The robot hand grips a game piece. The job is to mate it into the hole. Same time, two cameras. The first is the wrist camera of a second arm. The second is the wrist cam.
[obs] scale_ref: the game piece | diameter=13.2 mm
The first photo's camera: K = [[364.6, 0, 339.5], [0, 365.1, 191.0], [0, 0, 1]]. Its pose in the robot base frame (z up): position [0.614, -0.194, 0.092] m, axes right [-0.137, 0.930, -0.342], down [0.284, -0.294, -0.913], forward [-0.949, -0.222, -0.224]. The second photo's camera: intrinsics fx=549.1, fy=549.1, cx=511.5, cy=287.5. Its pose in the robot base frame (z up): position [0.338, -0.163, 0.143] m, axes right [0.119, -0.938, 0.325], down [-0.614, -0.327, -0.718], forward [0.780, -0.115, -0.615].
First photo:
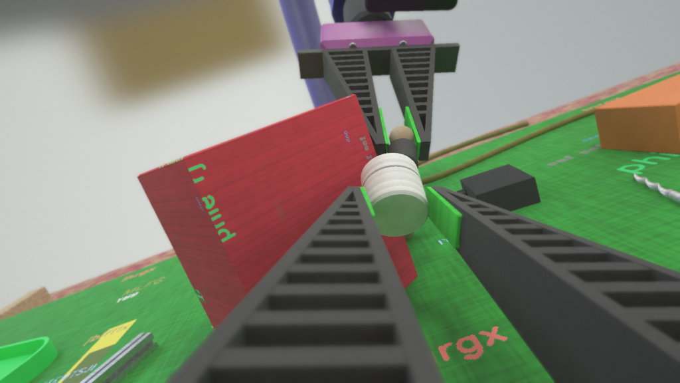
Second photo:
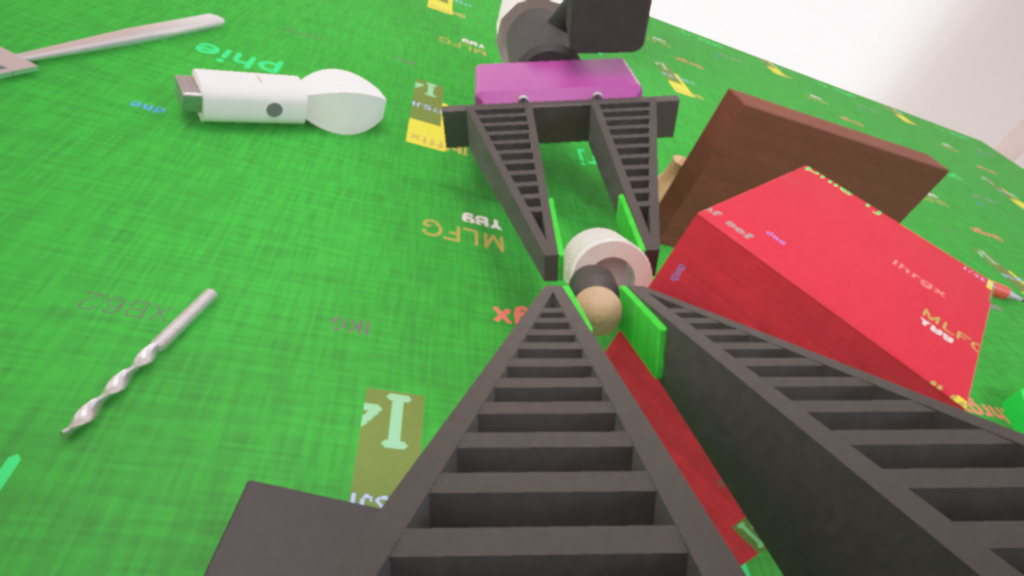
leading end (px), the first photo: [402, 167]
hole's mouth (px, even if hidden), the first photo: [389, 175]
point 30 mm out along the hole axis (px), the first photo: [381, 137]
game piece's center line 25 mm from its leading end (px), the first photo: [401, 136]
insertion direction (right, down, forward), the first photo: [0.02, 0.65, -0.76]
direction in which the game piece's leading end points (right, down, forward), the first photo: [-0.11, 0.65, -0.75]
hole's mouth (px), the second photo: [611, 280]
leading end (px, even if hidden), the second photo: [592, 287]
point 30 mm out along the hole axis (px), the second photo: [638, 309]
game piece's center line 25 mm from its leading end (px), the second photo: [597, 313]
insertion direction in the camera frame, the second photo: [-0.03, -0.24, 0.97]
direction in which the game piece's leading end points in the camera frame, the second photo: [0.10, -0.24, 0.97]
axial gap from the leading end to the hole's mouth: 0.0060 m
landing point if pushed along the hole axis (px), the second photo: [588, 282]
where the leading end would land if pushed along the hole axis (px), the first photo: [405, 176]
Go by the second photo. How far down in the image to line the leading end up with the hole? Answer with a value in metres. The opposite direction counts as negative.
-0.0005
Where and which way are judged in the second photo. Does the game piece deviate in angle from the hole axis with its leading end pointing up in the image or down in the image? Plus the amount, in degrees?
0.0°
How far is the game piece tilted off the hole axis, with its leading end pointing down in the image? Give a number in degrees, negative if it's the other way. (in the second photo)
0.0
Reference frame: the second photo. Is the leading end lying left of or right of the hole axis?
left
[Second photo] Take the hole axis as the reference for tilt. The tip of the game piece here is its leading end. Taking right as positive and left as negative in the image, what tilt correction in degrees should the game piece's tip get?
-7.5°
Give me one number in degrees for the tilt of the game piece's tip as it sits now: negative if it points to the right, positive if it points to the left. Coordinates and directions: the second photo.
-7.5°
